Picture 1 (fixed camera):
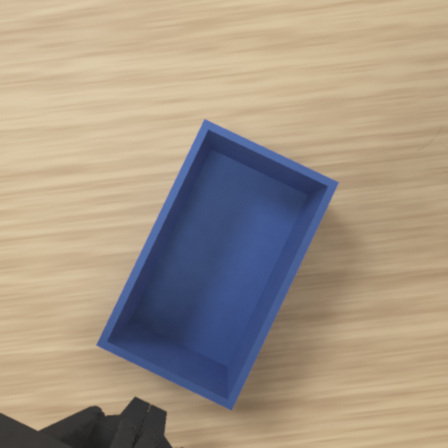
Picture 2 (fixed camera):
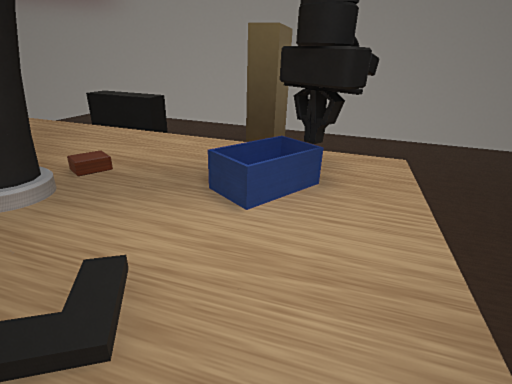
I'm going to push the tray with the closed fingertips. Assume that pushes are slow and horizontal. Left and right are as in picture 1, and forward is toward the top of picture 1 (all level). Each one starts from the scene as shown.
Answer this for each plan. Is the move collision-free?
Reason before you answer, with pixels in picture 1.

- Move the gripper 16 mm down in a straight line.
Path of the gripper's tip: [143, 420] to [149, 406]
Height above the table: 44 mm to 29 mm
Nothing is in the way.
Answer: Yes.

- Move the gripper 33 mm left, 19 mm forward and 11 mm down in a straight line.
Path of the gripper's tip: [143, 420] to [85, 373]
Height above the table: 44 mm to 33 mm
Nothing is in the way.
Answer: Yes.

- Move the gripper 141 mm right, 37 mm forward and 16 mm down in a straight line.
Path of the gripper's tip: [143, 420] to [410, 337]
Height above the table: 44 mm to 29 mm
After 25 mm, a finger hits the tray at [199, 388].
Answer: No.

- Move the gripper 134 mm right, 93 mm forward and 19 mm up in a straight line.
Path of the gripper's tip: [143, 420] to [432, 234]
Height above the table: 44 mm to 64 mm
After 19 mm, a finger hits the tray at [180, 383].
Answer: No.

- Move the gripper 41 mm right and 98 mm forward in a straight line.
Path of the gripper's tip: [143, 420] to [226, 224]
Height above the table: 44 mm to 44 mm
After 16 mm, a finger hits the tray at [162, 372].
Answer: No.
